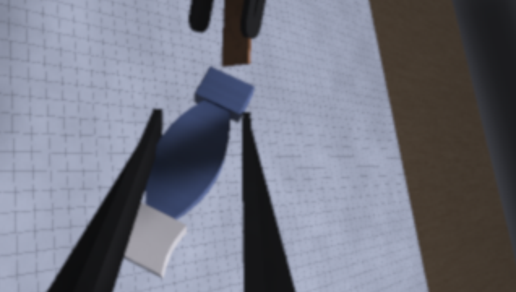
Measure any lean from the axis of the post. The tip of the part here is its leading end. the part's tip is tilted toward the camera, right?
no
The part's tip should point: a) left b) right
a
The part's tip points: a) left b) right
b
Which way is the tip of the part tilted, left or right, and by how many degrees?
Right, 24 degrees
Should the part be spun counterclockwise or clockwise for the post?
Counterclockwise
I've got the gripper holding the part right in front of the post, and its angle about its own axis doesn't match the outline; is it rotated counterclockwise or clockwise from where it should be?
It's rotated 31° clockwise from where it should be.
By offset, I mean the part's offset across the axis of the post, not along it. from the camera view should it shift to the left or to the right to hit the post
to the right
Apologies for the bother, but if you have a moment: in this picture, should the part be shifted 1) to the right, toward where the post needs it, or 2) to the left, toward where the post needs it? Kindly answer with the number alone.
1
